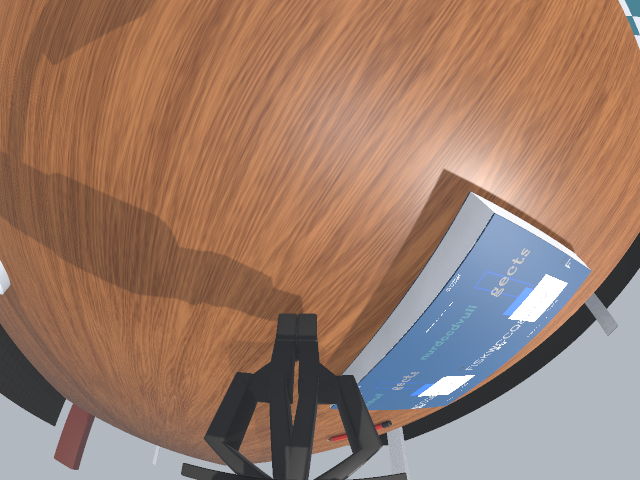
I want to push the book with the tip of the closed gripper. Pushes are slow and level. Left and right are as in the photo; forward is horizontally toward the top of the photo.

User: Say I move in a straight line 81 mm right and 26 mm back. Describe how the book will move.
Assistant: It slides along with almost no turn.

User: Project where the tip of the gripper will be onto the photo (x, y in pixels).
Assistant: (424, 343)

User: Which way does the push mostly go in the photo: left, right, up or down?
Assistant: right

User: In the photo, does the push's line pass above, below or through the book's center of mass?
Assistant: Through it

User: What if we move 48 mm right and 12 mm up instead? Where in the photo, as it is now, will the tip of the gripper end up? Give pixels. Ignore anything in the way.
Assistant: (388, 340)

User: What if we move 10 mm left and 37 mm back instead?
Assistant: (286, 358)

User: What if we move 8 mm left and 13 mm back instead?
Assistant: (286, 338)
